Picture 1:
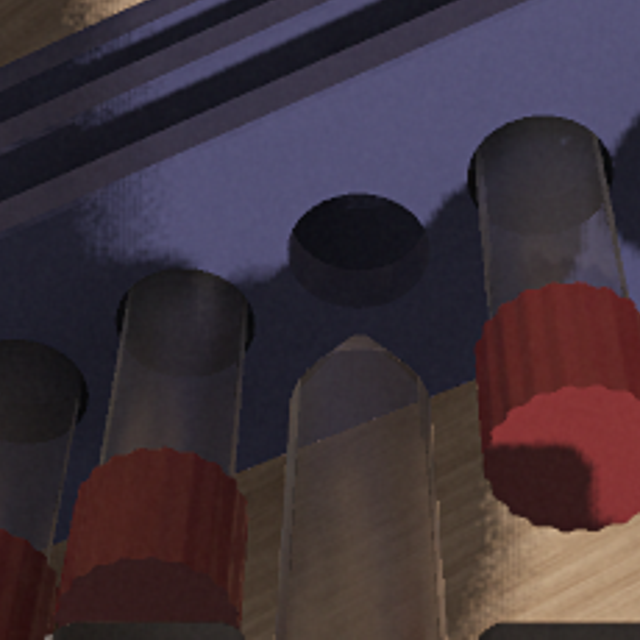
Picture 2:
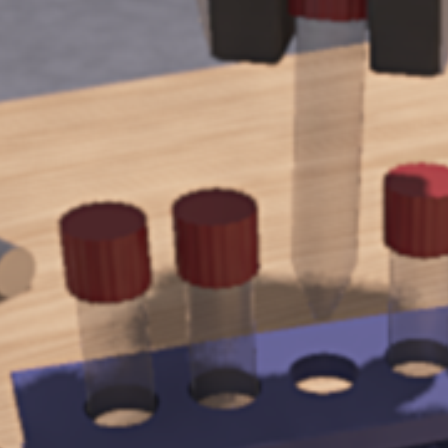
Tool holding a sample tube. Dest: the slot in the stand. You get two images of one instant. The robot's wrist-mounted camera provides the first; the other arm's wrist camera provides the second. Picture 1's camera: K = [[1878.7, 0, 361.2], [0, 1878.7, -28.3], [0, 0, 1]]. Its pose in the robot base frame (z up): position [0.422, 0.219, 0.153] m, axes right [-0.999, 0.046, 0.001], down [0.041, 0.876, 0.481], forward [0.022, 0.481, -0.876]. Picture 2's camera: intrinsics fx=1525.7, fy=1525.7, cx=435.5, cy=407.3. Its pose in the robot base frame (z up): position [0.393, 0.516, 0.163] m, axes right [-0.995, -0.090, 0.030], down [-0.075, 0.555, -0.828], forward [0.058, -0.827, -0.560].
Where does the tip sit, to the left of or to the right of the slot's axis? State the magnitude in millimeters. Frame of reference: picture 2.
Left, 0.1 mm
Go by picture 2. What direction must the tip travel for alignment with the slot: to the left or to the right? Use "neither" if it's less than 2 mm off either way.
neither
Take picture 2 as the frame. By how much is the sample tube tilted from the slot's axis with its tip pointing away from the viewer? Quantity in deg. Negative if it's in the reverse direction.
-11
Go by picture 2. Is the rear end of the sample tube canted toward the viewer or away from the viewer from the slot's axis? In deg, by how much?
Away, 11°
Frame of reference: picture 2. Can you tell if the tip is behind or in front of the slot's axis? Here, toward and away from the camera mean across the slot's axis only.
In front
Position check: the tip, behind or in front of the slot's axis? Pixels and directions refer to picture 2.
In front
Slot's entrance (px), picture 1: (358, 251)
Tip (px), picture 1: (360, 349)
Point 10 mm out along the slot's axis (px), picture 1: (358, 332)
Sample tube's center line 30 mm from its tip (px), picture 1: (360, 590)
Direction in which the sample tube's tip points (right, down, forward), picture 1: [0.00, -0.30, 0.95]
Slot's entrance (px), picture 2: (323, 371)
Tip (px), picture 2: (322, 318)
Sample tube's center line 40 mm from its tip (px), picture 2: (330, 59)
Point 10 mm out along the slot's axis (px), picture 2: (323, 318)
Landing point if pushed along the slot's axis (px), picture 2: (323, 375)
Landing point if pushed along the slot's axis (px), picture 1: (360, 263)
